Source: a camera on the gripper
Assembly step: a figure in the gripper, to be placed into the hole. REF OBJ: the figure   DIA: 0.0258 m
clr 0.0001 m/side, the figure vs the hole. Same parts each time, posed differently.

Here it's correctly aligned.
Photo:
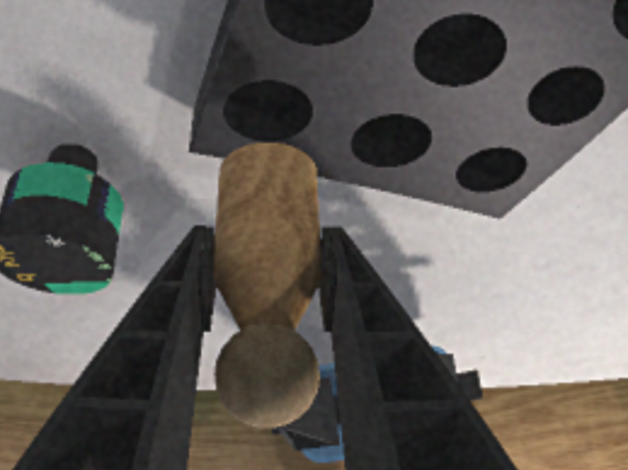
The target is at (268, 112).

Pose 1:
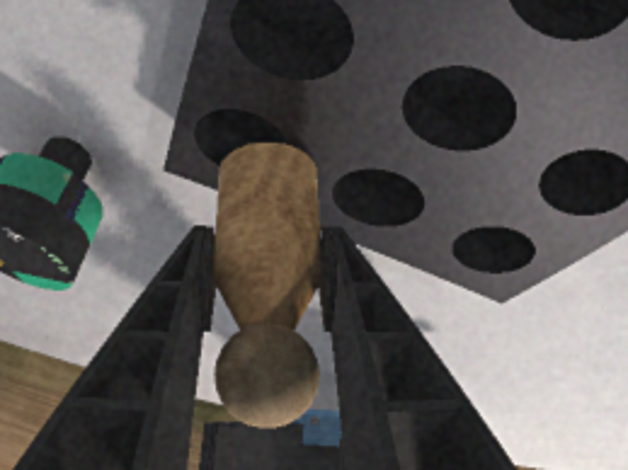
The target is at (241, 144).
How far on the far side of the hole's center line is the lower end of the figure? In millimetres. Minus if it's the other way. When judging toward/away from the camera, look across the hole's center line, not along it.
+3.3
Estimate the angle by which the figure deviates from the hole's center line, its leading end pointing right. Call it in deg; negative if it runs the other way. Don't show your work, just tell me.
-13.2
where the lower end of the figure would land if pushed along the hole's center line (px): (271, 162)

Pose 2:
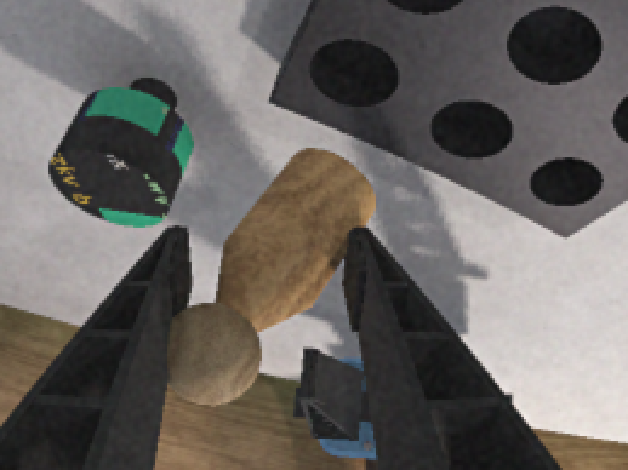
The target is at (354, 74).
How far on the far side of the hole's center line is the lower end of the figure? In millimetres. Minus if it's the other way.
+9.2
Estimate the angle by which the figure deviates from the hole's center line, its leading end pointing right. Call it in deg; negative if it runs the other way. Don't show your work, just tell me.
+19.8
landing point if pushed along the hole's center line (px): (351, 97)

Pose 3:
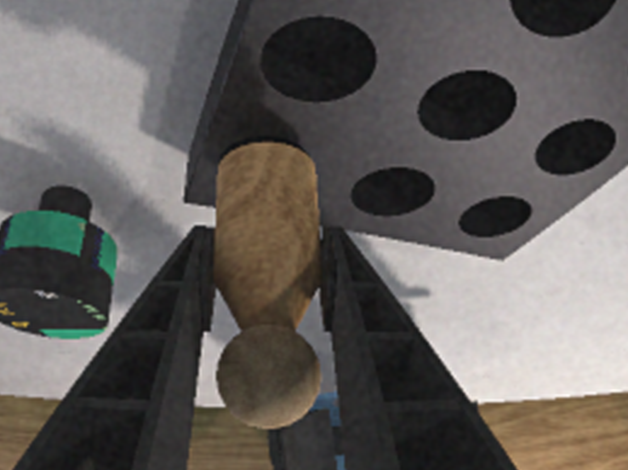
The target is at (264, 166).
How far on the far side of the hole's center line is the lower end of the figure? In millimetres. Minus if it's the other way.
-4.7
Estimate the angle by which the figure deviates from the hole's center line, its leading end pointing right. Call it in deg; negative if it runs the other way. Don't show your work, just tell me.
-0.7
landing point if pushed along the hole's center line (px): (266, 155)

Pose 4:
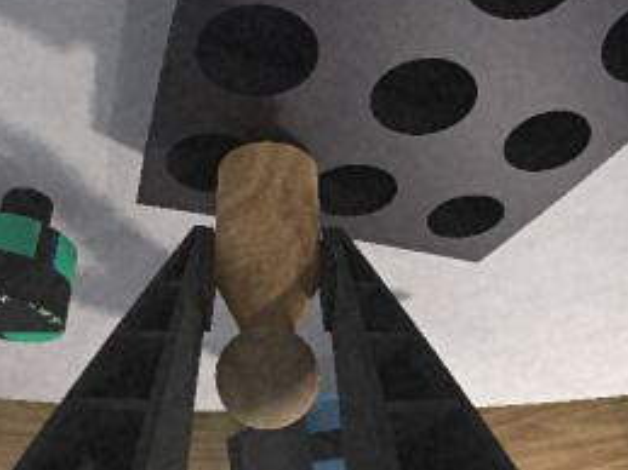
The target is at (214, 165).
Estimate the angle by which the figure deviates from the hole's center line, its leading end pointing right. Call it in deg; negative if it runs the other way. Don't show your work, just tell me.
-0.3
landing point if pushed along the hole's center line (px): (267, 165)

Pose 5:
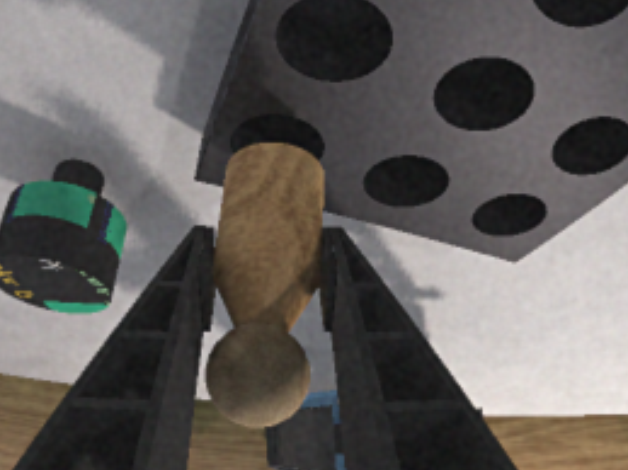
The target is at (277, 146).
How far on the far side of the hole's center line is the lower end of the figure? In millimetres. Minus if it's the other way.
0.0
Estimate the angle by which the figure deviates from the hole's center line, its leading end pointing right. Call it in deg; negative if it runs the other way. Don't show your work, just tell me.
+0.1
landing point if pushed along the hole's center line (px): (277, 146)

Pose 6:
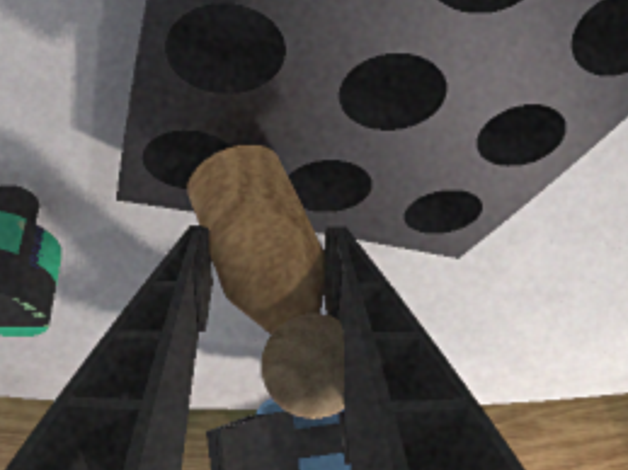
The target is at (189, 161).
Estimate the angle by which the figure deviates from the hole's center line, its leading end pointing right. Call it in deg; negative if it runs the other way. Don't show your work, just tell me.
-20.0
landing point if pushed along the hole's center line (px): (234, 162)

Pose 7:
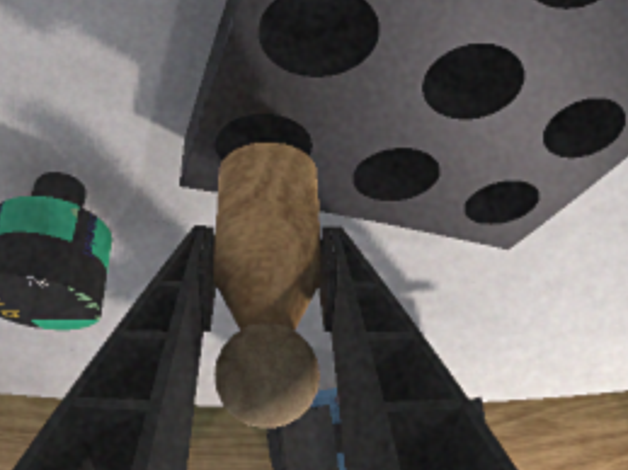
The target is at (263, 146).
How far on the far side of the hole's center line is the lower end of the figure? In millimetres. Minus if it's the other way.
+3.2
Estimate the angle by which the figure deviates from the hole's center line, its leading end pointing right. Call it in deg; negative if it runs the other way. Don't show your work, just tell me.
0.0
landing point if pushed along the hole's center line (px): (267, 154)
